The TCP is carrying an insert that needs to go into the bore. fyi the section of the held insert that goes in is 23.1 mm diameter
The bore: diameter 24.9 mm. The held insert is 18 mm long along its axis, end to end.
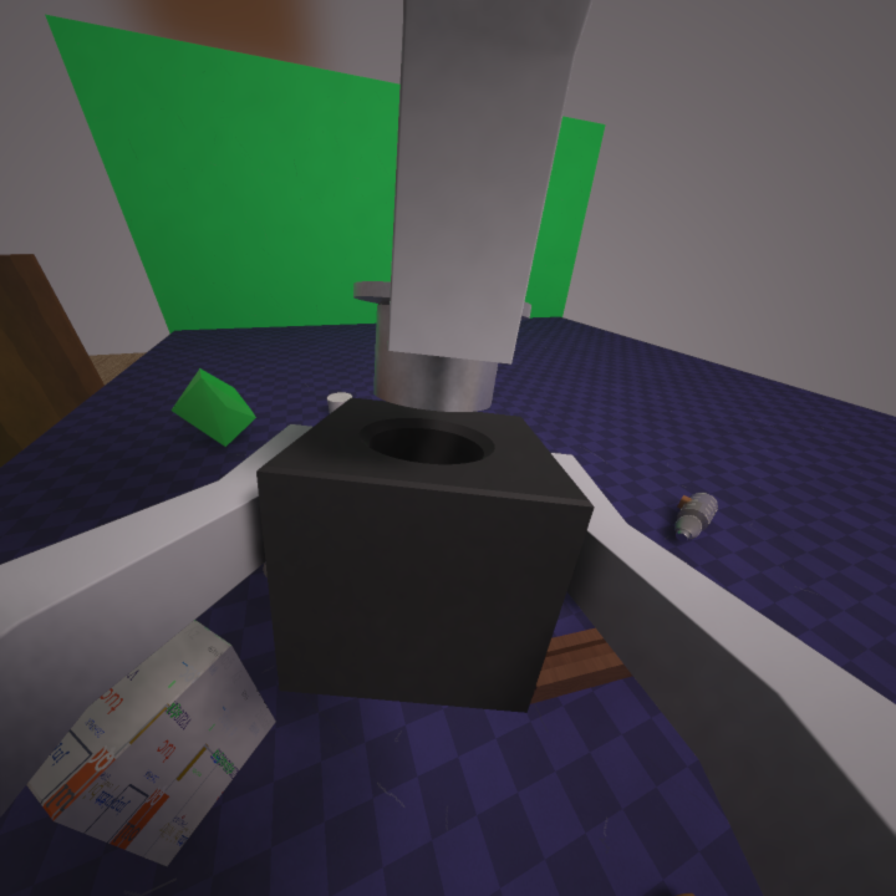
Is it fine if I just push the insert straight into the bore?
Not yet. Shift the insert 2 mm farther from the camera. Then push it straight in.
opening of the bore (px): (428,437)
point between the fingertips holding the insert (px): (434,344)
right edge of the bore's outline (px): (485,443)
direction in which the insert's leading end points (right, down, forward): [-0.11, 0.93, 0.36]
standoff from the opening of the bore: 9 mm
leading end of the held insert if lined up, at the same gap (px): (432,394)
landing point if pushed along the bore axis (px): (428,440)
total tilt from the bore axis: 1°
